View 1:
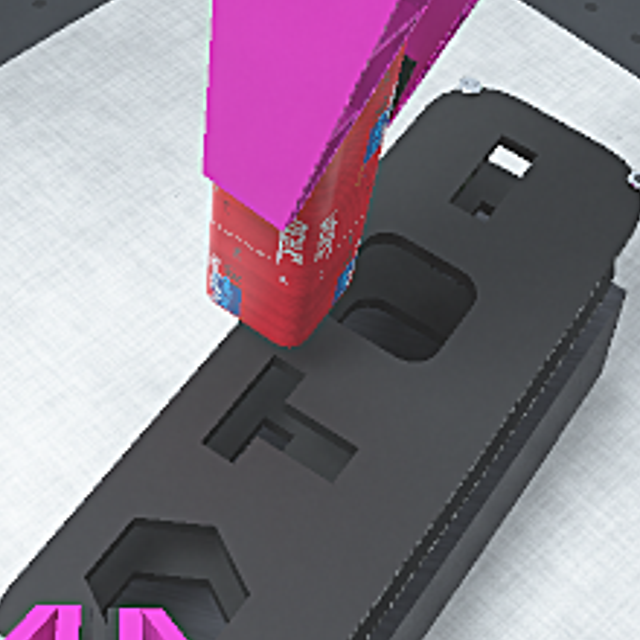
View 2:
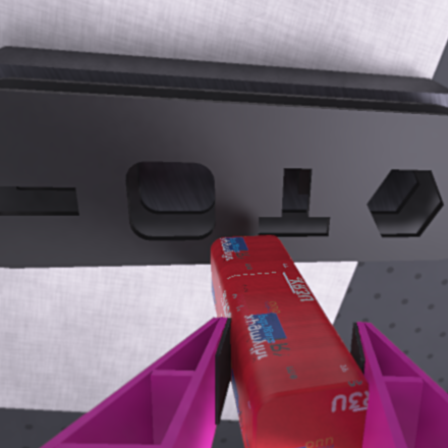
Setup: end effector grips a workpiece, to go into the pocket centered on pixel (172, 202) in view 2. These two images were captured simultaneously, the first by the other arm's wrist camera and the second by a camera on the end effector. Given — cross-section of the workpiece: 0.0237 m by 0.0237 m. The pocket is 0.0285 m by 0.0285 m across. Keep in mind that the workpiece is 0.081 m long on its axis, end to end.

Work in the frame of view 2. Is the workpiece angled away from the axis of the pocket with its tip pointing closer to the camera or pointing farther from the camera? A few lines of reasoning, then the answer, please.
Tip at (246, 268)
50 mm back along its center line: (279, 350)
If it were straight, that would be at (258, 361)
The difference has a component of 9.4 px closer to the camera
At about 3.3 px/mm, that's 9.4 / 3.3 = 2.8 mm
Its rear end leans asin(2.8 / 50) = 3° that way, so its tip points farther from the camera
=> farther
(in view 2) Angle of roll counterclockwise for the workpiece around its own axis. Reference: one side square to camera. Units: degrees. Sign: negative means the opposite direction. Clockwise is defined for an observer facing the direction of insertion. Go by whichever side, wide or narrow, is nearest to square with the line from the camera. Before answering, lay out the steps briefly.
Across its tip, its midline runs from (212, 270) to (279, 266)
Square to the camera, that would run from (215, 280) to (277, 256)
So it's rolled about 20° clockwise
=> -20
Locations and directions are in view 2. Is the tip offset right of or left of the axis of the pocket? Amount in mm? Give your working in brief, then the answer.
Tip at (246, 268), pocket at (172, 202)
Gap along the axis ≈ 16.5 mm
Pushed straight in, it lands at (244, 247)
Its miss has a component of 72.6 px right
Scale that way ≈ 2.91 px/mm
Offset = 72.6 / 2.91 = 24.9 mm
=> right, 24.9 mm
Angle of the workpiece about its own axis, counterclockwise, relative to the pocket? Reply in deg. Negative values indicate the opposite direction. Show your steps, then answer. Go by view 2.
Across its tip, its midline runs from (212, 270) to (279, 266)
Matched to the pocket, that would run from (212, 270) to (279, 266)
So it's rolled about 0°
=> 0
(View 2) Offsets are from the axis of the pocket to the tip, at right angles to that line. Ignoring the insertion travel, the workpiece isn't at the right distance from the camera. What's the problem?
It's too far from the camera.
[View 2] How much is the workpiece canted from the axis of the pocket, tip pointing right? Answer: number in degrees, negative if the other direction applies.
-6
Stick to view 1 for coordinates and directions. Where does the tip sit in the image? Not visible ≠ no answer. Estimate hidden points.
(278, 283)
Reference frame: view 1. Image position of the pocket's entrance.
(400, 295)
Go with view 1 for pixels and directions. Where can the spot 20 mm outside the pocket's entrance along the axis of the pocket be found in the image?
(415, 239)
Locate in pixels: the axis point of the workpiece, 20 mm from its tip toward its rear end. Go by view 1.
(286, 232)
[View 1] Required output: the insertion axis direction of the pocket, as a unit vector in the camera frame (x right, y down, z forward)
[-0.06, 0.53, 0.84]
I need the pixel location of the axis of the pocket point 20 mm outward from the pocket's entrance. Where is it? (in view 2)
(167, 225)
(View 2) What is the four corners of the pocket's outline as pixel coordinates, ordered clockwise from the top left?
(123, 160), (214, 163), (215, 240), (131, 241)
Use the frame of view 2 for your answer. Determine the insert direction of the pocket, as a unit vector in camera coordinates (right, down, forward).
[-0.22, -0.42, 0.88]
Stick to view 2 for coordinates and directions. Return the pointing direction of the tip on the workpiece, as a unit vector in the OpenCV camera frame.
[-0.32, -0.37, 0.87]
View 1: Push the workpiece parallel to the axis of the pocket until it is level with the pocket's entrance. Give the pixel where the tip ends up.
(271, 329)
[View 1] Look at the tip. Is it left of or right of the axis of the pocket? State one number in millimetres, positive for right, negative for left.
-25.5
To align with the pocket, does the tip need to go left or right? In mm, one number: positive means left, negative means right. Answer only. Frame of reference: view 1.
-25.5
